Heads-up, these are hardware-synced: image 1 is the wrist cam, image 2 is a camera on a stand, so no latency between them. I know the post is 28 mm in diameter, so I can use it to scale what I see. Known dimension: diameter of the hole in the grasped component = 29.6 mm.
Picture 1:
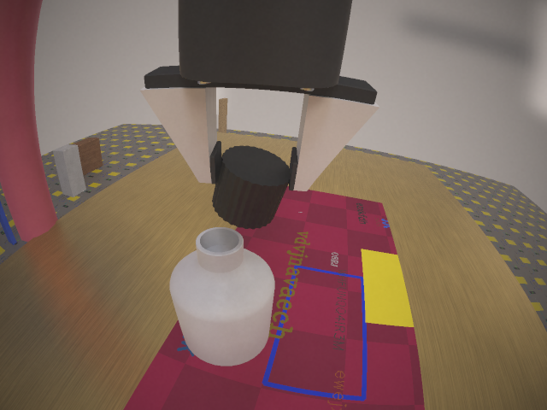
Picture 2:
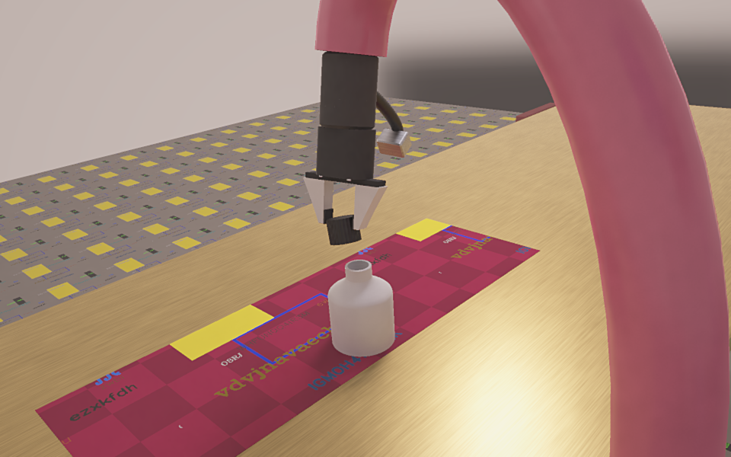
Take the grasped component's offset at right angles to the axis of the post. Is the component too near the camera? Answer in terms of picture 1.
Yes
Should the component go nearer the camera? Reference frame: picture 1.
No
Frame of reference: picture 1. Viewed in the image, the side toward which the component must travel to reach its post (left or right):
Left
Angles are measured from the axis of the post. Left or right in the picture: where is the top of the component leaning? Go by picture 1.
Right
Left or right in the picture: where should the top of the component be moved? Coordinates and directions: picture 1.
Left
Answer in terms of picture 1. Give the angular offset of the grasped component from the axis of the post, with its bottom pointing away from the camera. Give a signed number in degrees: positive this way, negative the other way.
12
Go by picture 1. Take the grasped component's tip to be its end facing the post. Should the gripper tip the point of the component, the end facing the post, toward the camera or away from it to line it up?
Toward the camera
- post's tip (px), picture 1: (219, 239)
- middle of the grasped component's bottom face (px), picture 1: (243, 205)
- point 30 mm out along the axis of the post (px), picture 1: (217, 193)
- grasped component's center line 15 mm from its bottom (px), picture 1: (251, 182)
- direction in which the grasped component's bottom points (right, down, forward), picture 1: [-0.31, 0.74, 0.60]
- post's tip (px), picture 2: (358, 265)
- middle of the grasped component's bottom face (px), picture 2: (345, 241)
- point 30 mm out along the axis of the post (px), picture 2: (356, 239)
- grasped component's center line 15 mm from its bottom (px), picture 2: (343, 227)
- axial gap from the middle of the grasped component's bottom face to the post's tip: 24.3 mm
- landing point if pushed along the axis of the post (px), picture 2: (347, 262)
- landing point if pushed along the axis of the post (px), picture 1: (243, 242)
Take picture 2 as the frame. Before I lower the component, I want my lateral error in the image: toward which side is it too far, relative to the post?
The left.
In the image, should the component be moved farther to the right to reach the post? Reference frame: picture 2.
Yes
